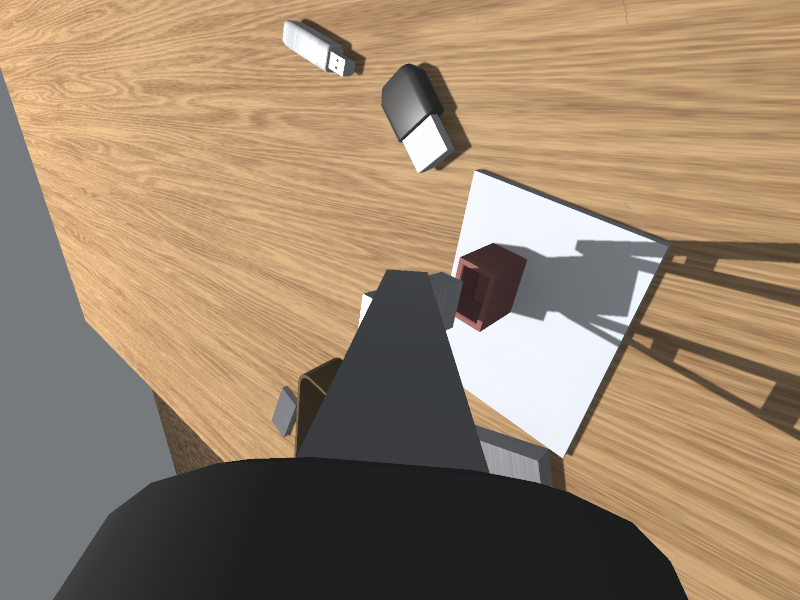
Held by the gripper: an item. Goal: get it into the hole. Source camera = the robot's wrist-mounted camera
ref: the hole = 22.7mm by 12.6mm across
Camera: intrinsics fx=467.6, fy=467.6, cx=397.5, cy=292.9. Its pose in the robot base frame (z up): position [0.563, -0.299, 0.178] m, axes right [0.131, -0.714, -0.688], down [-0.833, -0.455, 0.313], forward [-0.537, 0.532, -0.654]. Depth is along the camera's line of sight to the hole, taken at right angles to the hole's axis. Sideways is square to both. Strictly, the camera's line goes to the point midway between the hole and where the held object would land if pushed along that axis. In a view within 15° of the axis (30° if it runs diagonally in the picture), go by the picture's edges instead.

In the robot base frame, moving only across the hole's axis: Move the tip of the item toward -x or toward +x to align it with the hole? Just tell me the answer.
+x
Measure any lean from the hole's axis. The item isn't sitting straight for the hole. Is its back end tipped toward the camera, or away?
Toward
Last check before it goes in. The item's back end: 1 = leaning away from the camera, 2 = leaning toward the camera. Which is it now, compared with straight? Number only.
2
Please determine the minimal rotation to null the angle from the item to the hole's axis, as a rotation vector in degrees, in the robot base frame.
[0, -7, 0]
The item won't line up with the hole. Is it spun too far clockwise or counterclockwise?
It's spun 5° too far counterclockwise.
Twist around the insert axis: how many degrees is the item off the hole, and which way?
5°, counterclockwise
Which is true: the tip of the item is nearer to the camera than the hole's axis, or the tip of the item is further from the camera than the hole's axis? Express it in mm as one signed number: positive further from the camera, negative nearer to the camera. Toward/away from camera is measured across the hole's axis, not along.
3.4
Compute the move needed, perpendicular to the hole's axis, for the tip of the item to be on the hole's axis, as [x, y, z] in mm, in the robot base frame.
[0.9, -4.2, 0.0]
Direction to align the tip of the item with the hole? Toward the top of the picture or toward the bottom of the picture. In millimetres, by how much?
2.7 mm down
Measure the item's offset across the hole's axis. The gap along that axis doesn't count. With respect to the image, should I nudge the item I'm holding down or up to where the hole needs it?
down
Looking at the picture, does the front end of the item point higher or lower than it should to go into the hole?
lower
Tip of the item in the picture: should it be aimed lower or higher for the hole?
higher
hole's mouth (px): (469,295)
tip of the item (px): (447,299)
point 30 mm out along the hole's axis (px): (423,320)
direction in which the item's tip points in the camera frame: [0.67, -0.20, 0.72]
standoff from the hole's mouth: 9.8 mm
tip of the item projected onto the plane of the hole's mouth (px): (461,292)
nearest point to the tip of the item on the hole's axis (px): (455,302)
